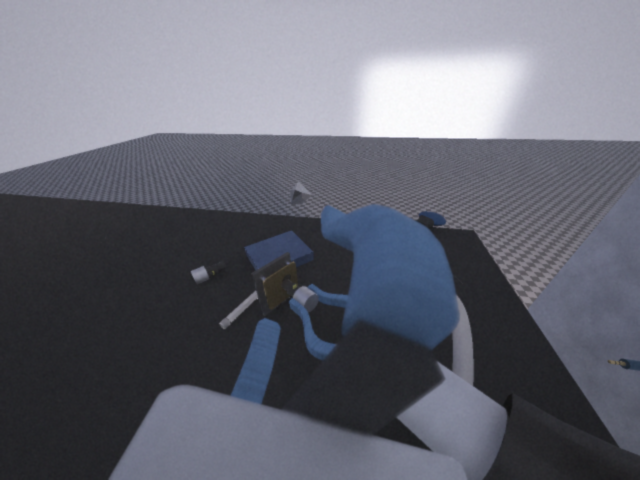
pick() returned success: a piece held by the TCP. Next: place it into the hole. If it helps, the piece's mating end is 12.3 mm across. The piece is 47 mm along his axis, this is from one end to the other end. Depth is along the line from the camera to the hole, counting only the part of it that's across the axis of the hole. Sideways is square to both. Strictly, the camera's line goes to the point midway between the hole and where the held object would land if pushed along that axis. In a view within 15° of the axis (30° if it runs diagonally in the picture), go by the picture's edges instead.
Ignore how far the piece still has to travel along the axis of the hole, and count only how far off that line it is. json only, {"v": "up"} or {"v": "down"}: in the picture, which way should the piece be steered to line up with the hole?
{"v": "up"}
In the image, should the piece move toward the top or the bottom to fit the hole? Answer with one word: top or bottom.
top
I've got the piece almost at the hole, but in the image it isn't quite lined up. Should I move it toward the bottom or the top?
top
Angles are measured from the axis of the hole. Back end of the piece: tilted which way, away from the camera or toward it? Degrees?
Toward the camera, 5°
